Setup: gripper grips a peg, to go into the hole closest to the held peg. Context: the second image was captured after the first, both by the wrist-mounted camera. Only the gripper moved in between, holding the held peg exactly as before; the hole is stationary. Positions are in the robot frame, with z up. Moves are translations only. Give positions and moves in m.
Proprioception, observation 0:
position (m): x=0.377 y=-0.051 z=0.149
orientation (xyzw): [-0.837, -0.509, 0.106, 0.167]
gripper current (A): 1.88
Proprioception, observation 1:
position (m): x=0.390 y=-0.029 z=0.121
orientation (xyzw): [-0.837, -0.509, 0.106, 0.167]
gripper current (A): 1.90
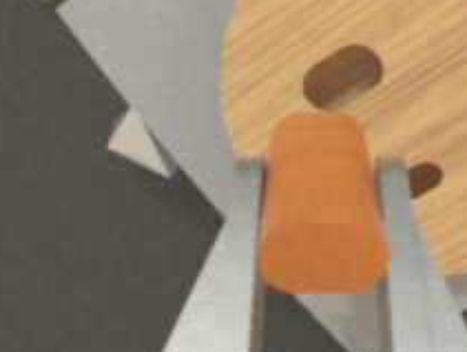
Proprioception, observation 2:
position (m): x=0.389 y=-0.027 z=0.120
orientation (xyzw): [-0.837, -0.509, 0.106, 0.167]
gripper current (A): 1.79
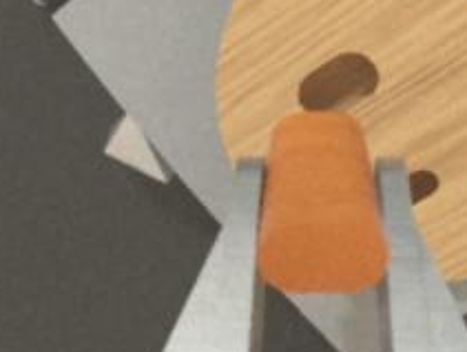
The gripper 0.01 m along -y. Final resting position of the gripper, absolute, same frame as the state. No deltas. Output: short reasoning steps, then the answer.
Now at x=0.389 y=-0.027 z=0.120
Move by x=0.000 y=-0.010 z=0.000
x: 0.389 + 0.000 = 0.389
y: -0.027 - 0.010 = -0.037
z: 0.120 + 0.000 = 0.120
Answer: x=0.389 y=-0.037 z=0.120

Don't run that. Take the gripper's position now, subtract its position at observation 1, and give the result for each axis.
x=-0.001 y=0.002 z=-0.001
